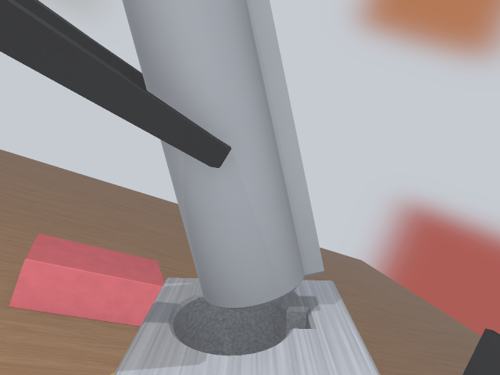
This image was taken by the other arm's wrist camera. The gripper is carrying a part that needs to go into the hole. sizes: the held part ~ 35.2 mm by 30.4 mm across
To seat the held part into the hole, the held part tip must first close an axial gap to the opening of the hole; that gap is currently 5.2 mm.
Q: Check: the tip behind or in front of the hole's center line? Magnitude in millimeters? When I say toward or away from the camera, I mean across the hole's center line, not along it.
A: 9.1 mm behind
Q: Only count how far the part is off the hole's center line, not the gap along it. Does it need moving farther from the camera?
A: No.
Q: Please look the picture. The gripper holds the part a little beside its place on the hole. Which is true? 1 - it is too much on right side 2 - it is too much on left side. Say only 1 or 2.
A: 1
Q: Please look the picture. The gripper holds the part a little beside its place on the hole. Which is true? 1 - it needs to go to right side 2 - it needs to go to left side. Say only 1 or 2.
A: 2
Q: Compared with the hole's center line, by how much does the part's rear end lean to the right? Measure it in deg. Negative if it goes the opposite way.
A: -14
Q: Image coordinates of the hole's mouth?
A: (232, 315)
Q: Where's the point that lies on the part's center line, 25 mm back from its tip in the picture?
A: (234, 201)
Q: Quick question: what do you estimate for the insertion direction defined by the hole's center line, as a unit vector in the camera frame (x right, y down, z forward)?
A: [-0.01, 0.98, 0.20]
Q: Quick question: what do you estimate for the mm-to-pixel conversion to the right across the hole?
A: 3.7
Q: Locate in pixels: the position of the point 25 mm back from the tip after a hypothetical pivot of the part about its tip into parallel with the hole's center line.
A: (256, 199)
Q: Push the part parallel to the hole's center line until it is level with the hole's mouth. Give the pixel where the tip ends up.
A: (254, 299)
